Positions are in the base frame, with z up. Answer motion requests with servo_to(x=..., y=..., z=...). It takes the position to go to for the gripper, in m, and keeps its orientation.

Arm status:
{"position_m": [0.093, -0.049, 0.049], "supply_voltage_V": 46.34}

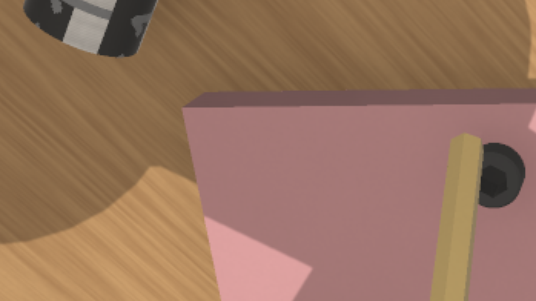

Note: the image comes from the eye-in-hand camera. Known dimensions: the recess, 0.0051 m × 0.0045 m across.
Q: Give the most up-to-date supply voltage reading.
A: 46.34 V
